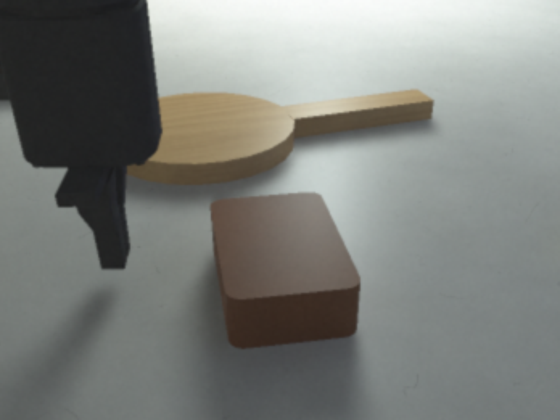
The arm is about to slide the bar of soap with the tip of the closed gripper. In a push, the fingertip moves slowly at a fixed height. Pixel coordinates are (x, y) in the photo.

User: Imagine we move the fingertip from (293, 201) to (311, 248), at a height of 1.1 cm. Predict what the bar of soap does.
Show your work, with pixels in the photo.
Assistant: In the photo, it goes mostly down.
The center of mass is at (279, 262).
The push's line passes right of the center of mass.
Pushing down, right of the center of mass, turns it clockwise.
Answer: It slides, and turns clockwise by about 20° (seen from above).
